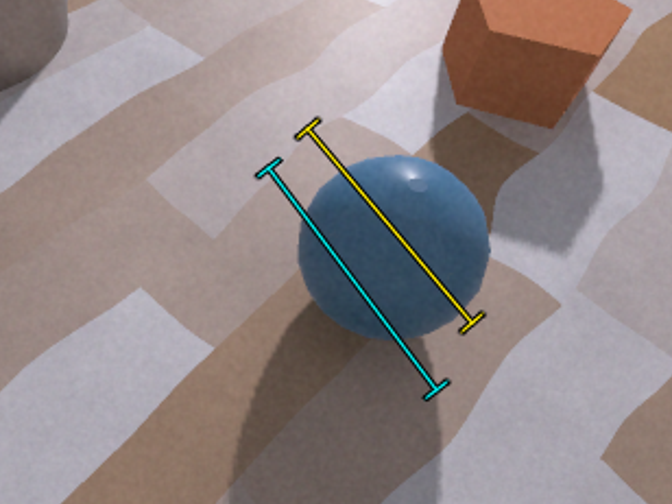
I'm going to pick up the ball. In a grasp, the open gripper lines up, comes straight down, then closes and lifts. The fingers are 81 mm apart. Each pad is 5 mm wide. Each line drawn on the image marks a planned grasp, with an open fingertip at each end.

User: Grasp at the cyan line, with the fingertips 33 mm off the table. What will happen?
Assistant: It slips out as the fingers close.
